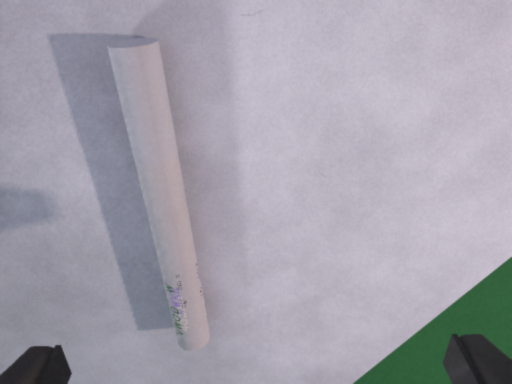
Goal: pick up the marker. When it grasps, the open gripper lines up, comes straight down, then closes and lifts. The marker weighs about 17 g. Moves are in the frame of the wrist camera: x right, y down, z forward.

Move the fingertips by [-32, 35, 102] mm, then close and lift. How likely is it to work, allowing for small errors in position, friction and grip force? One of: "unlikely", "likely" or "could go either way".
could go either way

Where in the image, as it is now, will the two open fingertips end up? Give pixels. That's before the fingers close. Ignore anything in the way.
[97, 345] and [289, 339]

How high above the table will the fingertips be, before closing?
7 mm

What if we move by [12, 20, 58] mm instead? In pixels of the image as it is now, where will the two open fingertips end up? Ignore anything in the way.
[164, 348] and [407, 341]

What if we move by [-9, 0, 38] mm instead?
[92, 314] and [371, 306]

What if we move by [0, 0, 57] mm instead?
[134, 299] and [379, 293]

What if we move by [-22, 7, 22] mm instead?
[29, 352] and [343, 344]

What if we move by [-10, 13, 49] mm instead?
[100, 338] and [358, 331]

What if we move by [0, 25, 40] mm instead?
[119, 383] and [394, 376]
